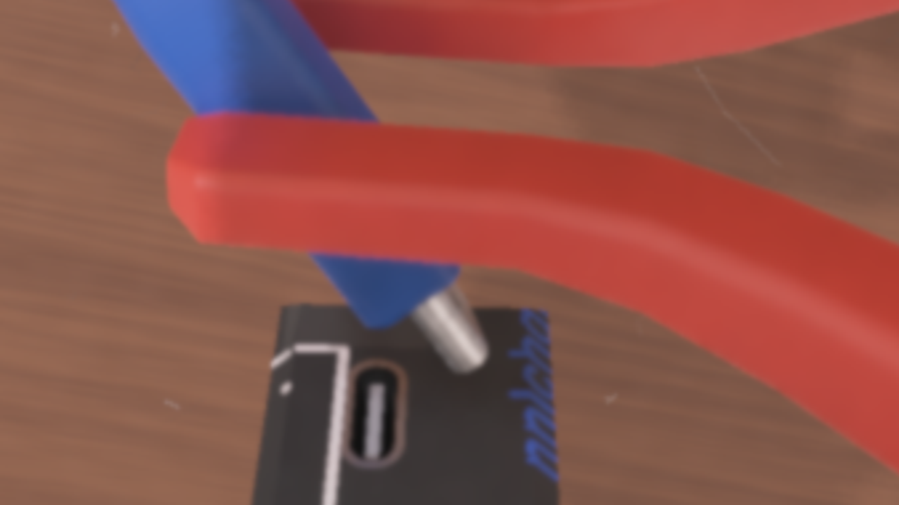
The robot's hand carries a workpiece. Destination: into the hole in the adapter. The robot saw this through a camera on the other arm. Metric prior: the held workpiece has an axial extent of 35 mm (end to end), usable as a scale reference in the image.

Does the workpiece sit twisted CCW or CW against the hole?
It sits twisted 15° CCW.

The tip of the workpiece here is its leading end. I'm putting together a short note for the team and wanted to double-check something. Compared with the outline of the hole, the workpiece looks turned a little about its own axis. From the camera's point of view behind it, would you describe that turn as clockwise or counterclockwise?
Counterclockwise

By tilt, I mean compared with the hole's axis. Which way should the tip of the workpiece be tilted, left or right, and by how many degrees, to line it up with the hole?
Left, 32 degrees

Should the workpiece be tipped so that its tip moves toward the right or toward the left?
Its tip should move toward the left.

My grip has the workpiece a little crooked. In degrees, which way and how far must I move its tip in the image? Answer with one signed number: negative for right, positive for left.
32°

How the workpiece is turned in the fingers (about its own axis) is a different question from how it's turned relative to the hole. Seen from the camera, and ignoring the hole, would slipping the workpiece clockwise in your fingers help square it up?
Yes

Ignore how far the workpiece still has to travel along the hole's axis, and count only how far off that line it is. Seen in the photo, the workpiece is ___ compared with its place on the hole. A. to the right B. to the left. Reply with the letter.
A

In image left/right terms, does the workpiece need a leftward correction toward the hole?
Yes

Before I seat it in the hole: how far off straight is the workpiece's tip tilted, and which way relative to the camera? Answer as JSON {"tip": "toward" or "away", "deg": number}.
{"tip": "toward", "deg": 3}

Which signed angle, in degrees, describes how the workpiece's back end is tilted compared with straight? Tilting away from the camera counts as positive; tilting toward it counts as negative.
+3°

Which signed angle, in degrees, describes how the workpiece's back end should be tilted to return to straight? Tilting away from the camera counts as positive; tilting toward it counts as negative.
-3°
